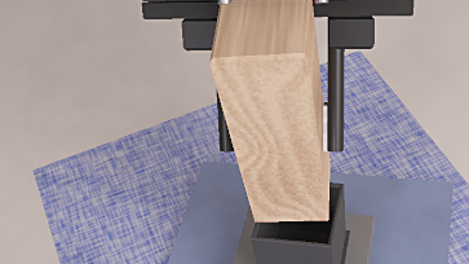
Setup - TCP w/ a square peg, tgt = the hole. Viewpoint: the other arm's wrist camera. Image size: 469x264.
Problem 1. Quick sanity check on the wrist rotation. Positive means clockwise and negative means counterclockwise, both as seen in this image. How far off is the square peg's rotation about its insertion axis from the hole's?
-7°
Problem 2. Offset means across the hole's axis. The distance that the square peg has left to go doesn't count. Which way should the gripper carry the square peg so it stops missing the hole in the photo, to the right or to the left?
It should carry it to the right.
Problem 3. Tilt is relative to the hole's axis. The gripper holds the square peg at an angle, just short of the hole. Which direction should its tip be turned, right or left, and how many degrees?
Left, 2 degrees
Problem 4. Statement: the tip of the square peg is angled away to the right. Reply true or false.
true
